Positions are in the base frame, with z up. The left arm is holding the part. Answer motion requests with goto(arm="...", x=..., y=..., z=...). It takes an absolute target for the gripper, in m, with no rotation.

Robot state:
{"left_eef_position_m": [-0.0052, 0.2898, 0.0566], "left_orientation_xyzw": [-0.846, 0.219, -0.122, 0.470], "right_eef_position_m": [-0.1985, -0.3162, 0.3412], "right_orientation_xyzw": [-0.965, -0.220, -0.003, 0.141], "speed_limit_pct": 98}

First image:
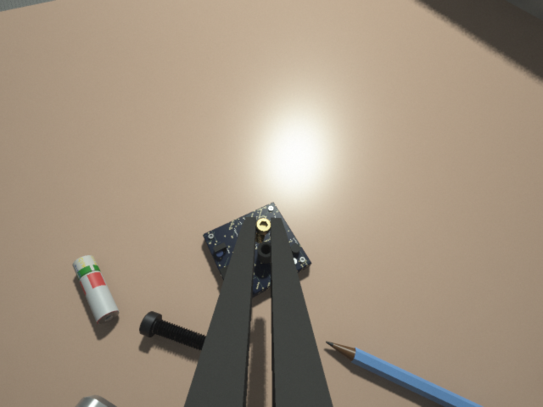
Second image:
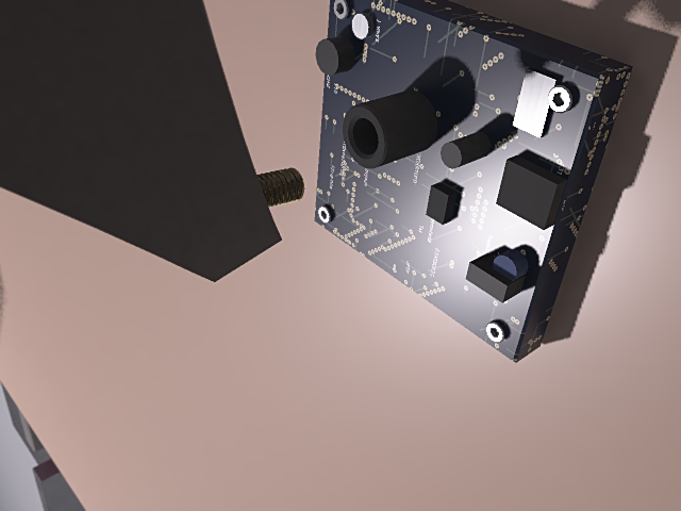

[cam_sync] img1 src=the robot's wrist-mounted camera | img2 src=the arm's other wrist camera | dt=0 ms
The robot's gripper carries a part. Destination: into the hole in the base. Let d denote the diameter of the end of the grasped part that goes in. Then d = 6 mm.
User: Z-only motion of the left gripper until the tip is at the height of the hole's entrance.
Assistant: goto(arm="left", x=-0.0052, y=0.2898, z=0.0371)
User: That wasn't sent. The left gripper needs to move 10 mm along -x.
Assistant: goto(arm="left", x=-0.0152, y=0.2898, z=0.0566)
